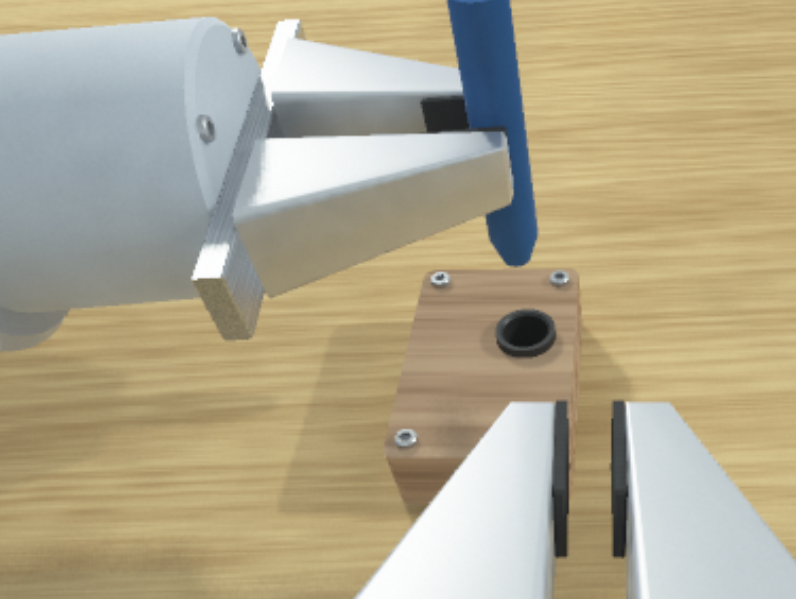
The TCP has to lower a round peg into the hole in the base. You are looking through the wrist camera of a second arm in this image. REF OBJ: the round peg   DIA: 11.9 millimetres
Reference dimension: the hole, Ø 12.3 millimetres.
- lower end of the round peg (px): (517, 258)
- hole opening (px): (525, 329)
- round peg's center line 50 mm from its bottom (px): (487, 57)
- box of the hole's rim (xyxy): [502, 313, 547, 345]
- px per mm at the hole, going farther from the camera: 2.5
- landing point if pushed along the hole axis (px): (527, 330)
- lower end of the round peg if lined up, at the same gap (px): (514, 256)
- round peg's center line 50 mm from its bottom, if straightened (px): (488, 57)
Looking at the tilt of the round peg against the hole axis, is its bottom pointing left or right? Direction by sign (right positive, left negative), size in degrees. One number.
0
